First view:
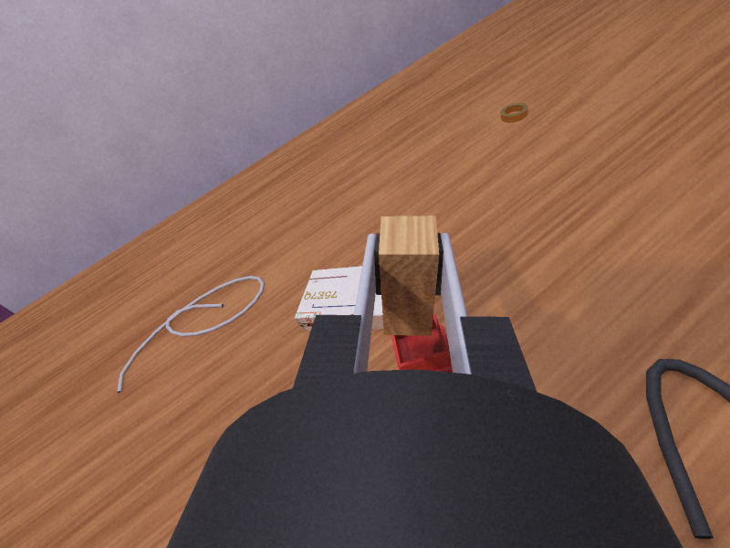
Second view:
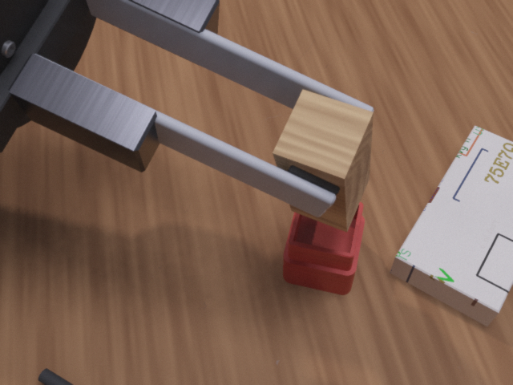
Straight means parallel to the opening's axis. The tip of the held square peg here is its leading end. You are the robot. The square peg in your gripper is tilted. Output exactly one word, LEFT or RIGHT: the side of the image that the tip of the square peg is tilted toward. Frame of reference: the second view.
RIGHT

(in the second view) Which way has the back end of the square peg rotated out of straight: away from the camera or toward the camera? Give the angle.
Toward the camera, 14°

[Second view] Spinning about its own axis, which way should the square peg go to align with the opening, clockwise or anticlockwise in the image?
It should go anticlockwise.

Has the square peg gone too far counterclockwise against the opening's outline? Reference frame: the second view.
No
